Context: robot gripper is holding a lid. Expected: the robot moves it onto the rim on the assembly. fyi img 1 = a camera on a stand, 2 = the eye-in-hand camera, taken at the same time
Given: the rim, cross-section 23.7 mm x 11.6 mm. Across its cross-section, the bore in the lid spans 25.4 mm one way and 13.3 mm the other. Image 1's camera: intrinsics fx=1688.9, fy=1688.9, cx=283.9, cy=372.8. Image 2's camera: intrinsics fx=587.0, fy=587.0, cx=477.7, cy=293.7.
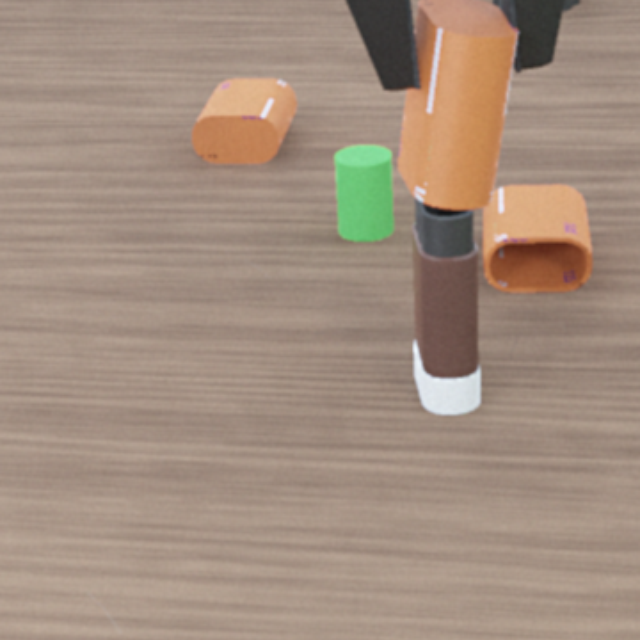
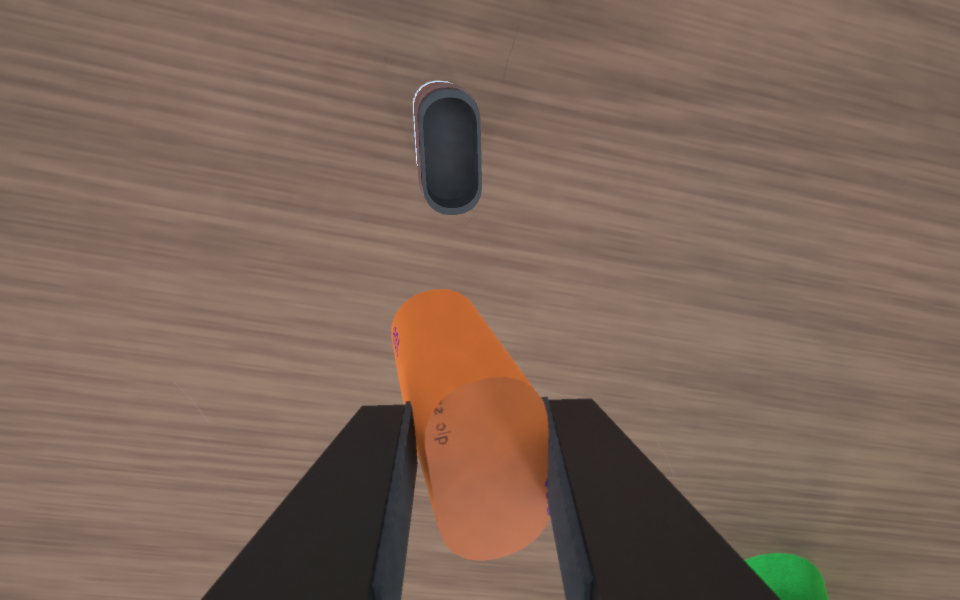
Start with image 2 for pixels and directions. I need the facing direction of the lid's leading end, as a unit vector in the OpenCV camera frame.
[-0.26, -0.32, 0.91]
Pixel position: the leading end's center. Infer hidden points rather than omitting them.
(440, 361)
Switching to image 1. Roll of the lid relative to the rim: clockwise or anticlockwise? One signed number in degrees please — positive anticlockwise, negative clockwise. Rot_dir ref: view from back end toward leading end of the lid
5
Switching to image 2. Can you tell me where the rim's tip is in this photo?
(451, 154)
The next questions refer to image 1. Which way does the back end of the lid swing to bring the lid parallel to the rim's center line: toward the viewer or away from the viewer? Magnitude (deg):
2 degrees toward
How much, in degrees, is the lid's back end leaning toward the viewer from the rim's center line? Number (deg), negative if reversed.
-2
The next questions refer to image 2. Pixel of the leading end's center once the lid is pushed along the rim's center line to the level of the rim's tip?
(436, 322)
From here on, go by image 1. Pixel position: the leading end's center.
(443, 183)
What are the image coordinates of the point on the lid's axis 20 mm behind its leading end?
(457, 88)
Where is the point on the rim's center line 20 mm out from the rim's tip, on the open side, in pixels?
(442, 114)
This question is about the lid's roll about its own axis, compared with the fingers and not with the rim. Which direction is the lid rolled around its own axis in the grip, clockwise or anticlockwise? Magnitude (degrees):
5 degrees anticlockwise
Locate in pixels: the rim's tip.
(443, 198)
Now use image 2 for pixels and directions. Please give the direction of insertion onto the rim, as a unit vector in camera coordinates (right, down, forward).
[-0.11, -0.35, 0.93]
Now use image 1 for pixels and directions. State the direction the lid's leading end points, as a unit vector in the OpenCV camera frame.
[-0.09, 0.88, 0.46]
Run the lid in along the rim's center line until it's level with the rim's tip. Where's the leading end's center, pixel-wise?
(445, 265)
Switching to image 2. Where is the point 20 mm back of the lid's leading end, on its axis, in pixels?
(466, 416)
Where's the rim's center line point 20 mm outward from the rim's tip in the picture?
(459, 170)
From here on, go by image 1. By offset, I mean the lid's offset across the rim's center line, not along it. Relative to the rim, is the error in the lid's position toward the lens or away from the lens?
Toward the lens
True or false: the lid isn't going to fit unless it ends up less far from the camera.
False
